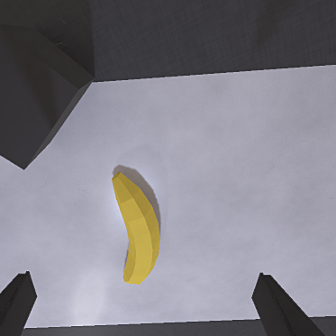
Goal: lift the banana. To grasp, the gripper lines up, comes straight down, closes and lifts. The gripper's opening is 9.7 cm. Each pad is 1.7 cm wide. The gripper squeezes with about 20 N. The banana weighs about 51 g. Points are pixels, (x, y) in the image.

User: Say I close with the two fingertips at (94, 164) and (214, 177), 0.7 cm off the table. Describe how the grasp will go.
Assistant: A finger catches its edge, and pushes it aside.
